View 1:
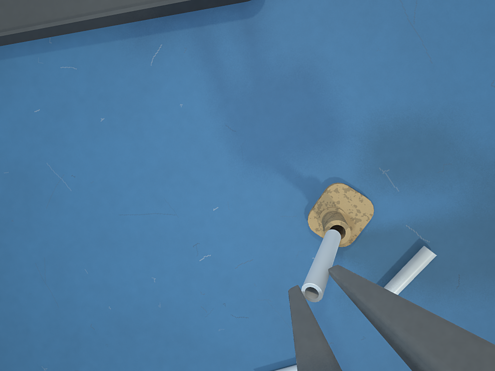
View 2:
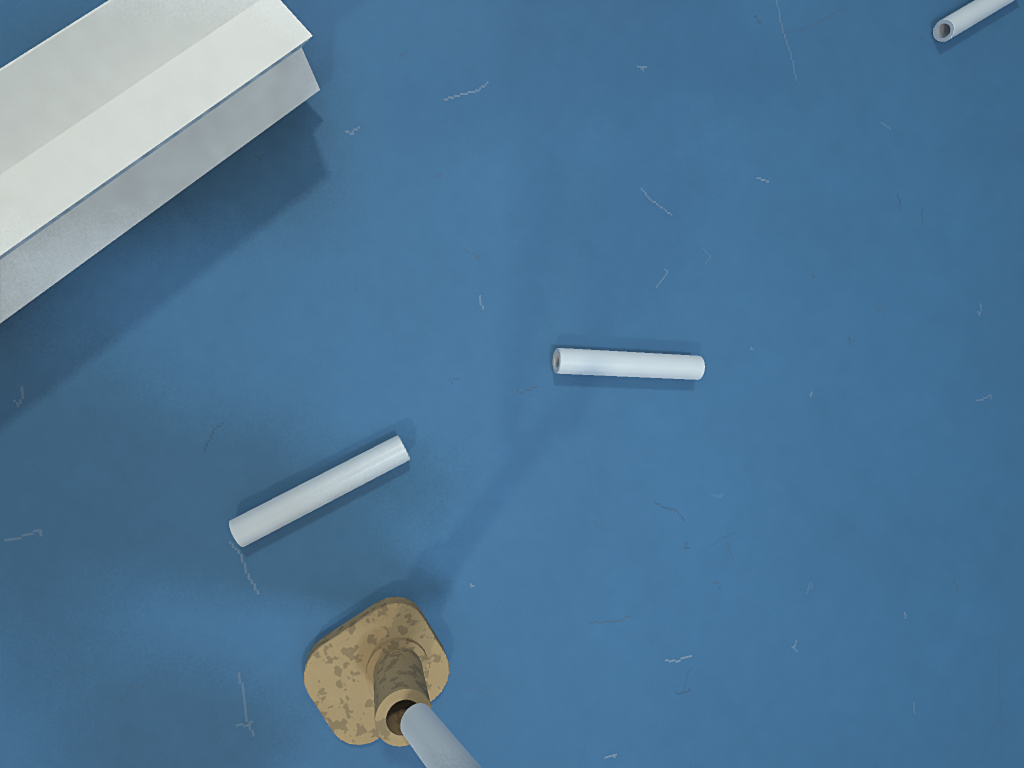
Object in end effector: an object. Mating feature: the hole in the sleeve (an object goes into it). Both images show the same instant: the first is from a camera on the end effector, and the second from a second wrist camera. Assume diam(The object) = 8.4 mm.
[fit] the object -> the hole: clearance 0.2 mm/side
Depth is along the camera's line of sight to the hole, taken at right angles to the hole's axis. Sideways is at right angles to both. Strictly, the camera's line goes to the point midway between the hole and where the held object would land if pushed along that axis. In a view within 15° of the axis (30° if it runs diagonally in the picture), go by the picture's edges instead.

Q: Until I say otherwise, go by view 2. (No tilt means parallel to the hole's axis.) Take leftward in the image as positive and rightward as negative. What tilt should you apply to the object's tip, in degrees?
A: -16.0°

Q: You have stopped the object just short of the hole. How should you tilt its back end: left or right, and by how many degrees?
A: Left, 16.0°
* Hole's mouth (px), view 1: (337, 232)
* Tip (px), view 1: (333, 236)
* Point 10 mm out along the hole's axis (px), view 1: (339, 238)
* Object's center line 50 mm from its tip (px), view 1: (312, 289)
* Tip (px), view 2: (416, 720)
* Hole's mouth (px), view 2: (403, 717)
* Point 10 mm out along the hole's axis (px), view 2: (406, 740)
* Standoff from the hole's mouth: 2.7 mm
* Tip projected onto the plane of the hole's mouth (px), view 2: (415, 715)
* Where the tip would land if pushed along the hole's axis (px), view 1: (332, 235)

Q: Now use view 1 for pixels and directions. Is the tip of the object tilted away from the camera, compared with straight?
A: No

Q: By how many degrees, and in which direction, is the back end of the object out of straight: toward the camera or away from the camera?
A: 3.5°, away from the camera
